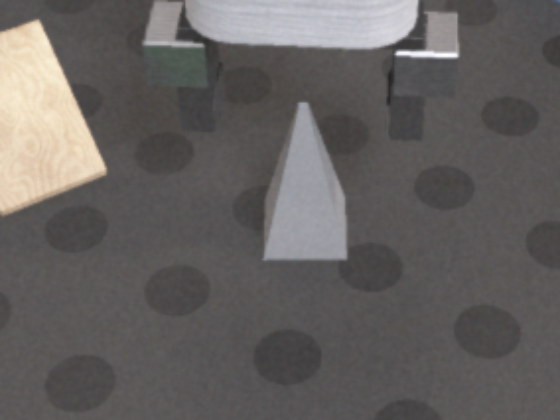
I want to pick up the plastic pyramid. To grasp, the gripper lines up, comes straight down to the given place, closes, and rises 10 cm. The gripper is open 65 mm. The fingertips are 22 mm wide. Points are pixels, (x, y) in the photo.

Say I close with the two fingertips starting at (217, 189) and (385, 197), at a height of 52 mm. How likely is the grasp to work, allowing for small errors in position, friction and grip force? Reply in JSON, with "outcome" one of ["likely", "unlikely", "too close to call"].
{"outcome": "unlikely"}
